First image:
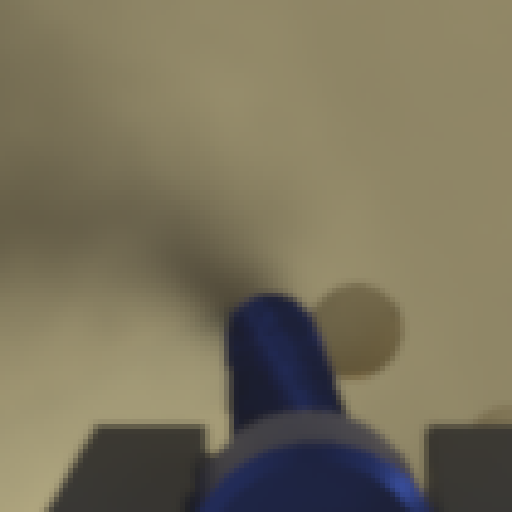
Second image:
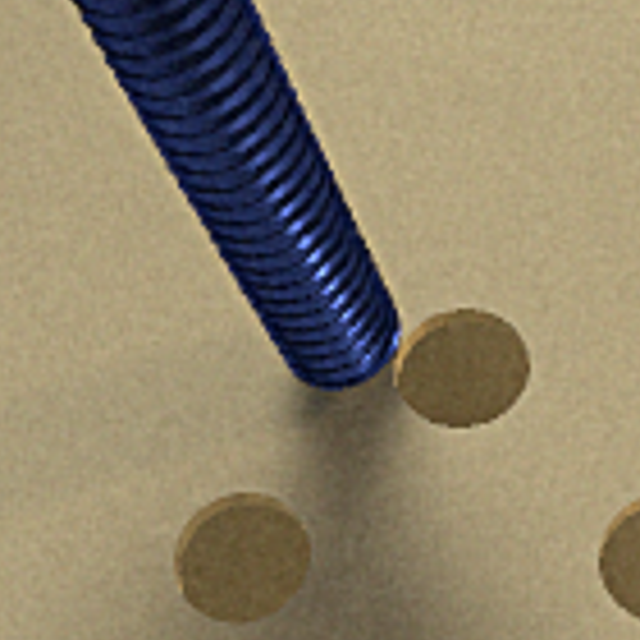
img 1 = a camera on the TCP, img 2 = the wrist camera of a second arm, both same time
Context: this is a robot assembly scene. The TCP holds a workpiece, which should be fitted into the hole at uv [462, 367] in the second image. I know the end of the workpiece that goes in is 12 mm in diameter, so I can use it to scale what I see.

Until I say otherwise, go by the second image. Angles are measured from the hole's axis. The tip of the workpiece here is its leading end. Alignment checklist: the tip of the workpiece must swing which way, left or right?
left
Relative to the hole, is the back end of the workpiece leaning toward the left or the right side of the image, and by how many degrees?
Toward the left side, 8 degrees
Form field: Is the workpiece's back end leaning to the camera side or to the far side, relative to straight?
The back end leans 4° to the far side.
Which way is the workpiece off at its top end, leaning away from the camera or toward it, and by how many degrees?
Away from the camera, 4°
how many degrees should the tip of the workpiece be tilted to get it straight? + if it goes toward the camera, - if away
-4°
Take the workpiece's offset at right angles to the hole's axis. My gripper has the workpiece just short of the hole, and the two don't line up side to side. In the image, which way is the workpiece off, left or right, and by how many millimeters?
Left, 10.3 mm
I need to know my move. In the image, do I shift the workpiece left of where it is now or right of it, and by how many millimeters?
Right of it, 10.3 mm
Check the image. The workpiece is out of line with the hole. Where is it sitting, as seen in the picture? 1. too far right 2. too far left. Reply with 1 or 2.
2
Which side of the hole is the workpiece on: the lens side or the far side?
the far side
